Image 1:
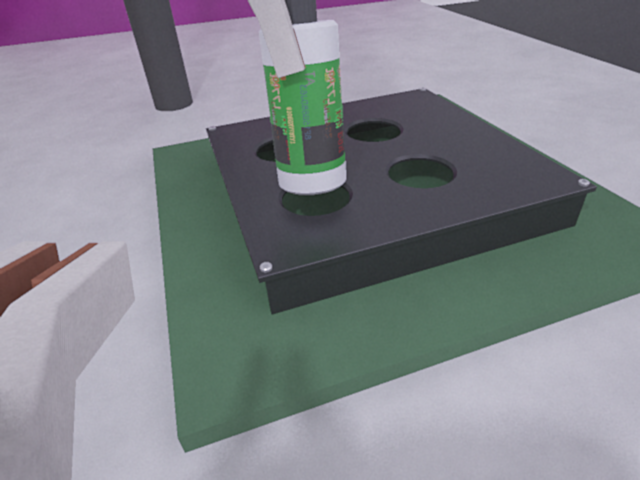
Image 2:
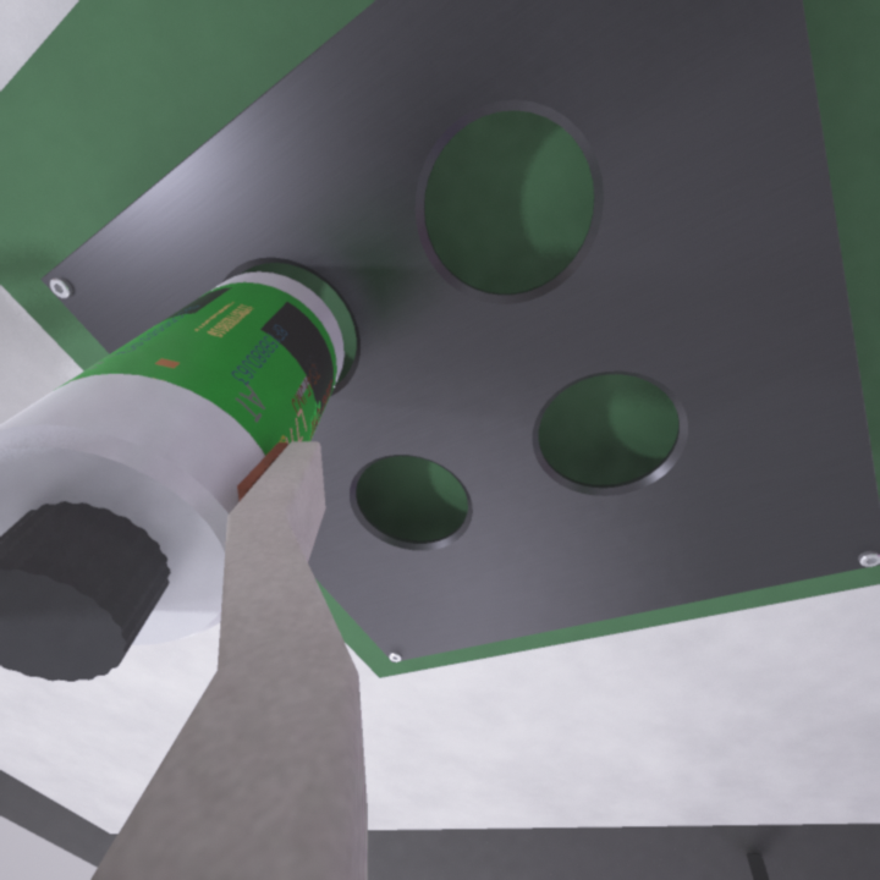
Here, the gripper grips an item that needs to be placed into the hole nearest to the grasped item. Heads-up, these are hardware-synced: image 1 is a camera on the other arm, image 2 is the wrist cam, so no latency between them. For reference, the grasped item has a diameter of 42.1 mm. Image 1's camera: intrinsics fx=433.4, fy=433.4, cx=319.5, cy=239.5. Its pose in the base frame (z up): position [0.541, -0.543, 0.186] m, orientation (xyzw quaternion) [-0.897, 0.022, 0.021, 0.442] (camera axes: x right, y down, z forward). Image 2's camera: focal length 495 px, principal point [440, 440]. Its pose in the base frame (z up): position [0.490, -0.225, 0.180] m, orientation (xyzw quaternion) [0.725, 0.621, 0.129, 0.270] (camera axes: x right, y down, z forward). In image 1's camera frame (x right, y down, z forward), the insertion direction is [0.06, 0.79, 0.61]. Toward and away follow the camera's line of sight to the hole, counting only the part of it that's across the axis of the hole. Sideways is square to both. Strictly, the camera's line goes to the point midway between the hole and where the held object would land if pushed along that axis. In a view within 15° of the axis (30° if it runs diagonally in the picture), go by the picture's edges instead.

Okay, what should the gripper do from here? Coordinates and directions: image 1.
Swing the item's back end 9 degrees toward the camera, pivoting on its leading end. Shift the item 1 mm right. Then push it straight in.
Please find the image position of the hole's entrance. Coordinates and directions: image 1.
[315, 194]
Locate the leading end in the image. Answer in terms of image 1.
[312, 182]
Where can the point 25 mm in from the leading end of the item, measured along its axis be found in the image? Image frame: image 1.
[309, 143]
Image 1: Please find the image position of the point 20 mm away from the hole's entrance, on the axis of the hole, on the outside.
[313, 166]
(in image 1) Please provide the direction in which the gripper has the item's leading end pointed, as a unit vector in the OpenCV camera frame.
[0.08, 0.87, 0.48]
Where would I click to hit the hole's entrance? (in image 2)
[287, 335]
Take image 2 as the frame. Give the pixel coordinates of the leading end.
[274, 343]
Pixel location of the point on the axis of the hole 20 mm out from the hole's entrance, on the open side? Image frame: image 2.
[258, 362]
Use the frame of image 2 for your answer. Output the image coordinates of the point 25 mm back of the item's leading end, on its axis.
[246, 376]
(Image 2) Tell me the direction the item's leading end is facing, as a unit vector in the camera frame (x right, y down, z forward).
[0.00, -0.51, 0.86]
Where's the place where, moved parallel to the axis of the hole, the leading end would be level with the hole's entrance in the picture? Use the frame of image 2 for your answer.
[286, 332]
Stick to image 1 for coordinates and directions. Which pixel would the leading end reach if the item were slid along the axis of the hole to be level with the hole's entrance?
[313, 194]
